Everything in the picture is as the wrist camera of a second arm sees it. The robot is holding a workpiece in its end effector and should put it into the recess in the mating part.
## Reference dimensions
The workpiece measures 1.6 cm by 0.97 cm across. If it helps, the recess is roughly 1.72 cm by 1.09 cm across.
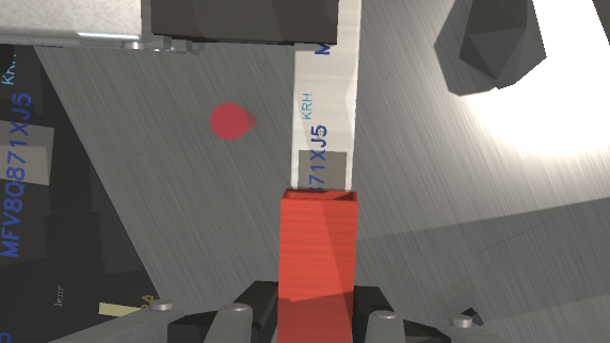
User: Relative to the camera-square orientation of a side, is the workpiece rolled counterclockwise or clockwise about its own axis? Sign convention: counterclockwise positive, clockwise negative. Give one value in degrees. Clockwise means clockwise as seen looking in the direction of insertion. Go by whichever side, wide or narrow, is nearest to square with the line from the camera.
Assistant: -1
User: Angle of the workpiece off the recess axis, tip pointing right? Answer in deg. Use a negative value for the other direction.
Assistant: 0
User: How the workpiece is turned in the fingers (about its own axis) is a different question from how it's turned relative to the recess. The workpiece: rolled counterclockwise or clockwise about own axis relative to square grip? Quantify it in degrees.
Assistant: 0°
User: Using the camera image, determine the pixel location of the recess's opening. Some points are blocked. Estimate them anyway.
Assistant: (320, 194)
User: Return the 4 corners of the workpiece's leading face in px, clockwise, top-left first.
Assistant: (294, 182), (348, 185), (348, 191), (292, 188)
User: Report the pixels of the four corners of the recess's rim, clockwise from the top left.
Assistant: (290, 188), (352, 191), (353, 200), (286, 197)
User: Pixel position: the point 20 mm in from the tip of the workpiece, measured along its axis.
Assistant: (324, 111)
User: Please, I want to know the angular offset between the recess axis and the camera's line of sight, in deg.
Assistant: 78°
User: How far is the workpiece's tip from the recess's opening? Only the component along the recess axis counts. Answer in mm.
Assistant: 2.0 mm
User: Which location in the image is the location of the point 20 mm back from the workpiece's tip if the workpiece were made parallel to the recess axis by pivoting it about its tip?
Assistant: (324, 111)
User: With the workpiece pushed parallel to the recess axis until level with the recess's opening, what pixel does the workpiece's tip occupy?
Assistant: (320, 194)
